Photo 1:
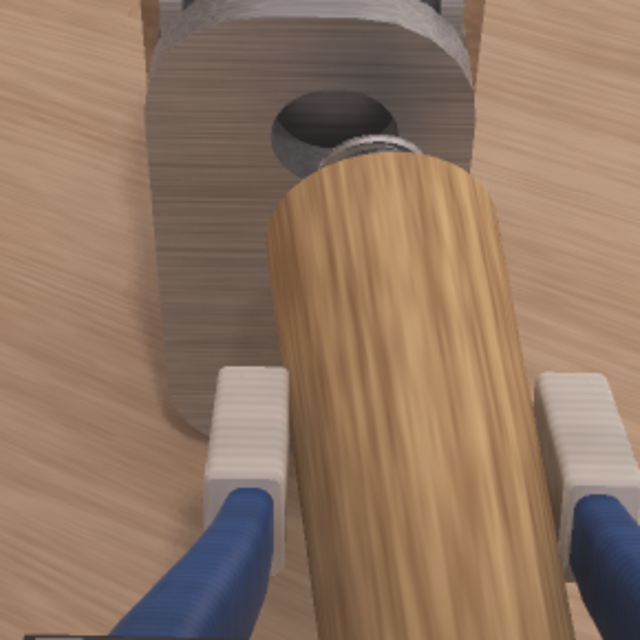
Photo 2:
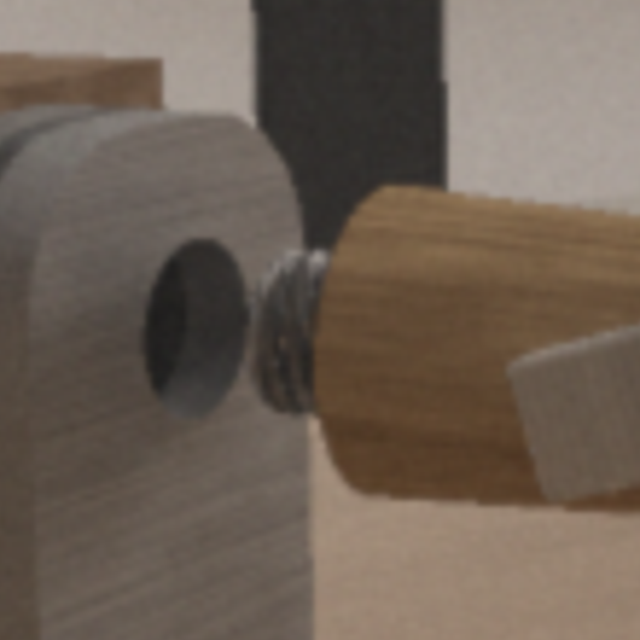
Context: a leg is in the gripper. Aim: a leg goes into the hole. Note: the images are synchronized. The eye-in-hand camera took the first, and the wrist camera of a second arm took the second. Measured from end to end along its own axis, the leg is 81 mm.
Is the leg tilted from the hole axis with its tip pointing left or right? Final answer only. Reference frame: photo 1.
left
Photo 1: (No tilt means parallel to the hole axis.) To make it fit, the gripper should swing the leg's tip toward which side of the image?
Right
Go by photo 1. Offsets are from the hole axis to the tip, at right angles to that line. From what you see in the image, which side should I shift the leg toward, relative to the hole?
The left
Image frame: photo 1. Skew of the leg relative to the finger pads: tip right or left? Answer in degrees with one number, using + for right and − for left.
-5
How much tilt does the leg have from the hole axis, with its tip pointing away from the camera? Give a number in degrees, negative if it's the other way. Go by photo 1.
-1
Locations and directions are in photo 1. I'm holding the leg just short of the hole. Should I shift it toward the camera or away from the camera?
I should shift it toward the camera.
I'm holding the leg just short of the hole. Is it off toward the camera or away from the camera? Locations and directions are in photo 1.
It's off away from the camera.
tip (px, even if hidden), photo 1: (372, 175)
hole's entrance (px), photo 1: (334, 138)
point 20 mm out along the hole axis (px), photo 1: (334, 248)
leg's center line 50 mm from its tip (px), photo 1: (428, 527)
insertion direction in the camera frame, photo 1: [0.02, -0.59, 0.81]
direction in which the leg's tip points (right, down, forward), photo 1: [-0.07, -0.59, 0.80]
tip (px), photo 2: (283, 331)
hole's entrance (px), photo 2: (197, 328)
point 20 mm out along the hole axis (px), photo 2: (377, 348)
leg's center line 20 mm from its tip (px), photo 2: (476, 350)
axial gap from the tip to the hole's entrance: 6 mm
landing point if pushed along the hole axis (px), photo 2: (227, 325)
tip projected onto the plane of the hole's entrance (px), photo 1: (370, 142)
